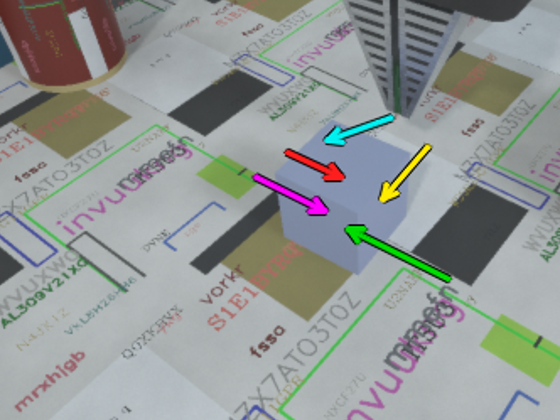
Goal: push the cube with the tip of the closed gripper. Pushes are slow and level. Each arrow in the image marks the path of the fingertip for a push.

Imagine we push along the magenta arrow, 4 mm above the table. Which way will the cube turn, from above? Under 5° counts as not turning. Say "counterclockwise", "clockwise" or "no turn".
no turn
